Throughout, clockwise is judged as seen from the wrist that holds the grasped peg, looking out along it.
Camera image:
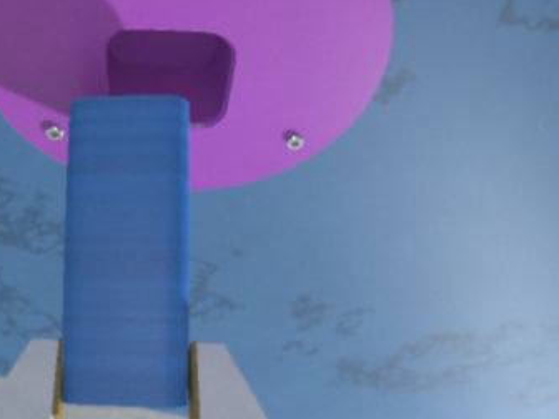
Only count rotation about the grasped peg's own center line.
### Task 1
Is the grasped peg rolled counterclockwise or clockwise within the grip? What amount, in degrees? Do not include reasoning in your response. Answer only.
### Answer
6 degrees counterclockwise
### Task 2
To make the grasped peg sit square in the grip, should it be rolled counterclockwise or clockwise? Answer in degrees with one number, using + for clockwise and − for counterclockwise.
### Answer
6
